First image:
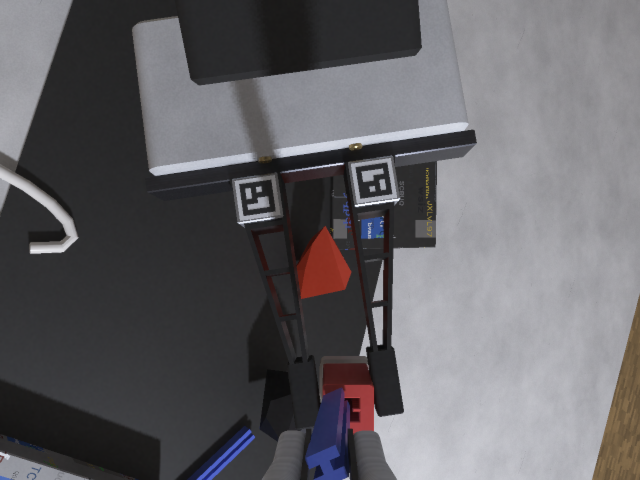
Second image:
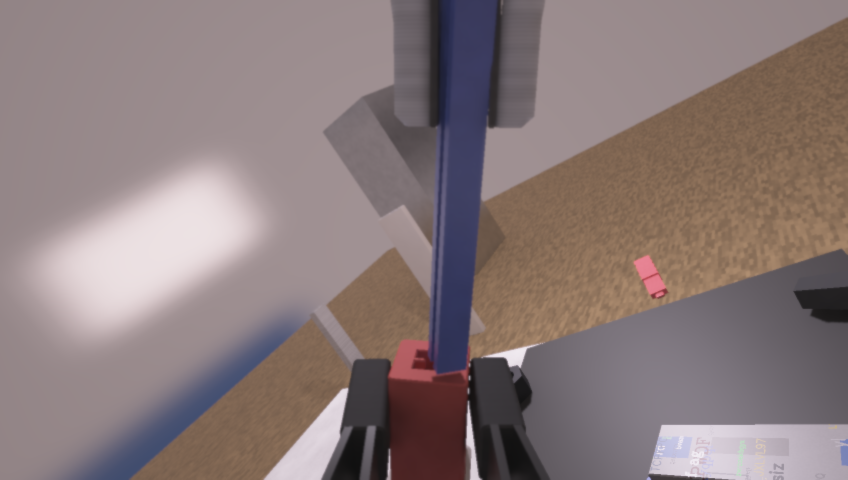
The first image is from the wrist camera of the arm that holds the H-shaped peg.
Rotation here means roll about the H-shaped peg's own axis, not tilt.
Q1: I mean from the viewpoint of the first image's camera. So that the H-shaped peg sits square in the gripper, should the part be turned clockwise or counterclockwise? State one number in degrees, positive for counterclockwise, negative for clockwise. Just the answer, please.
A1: -23

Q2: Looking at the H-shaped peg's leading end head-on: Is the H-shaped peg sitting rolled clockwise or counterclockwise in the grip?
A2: Clockwise
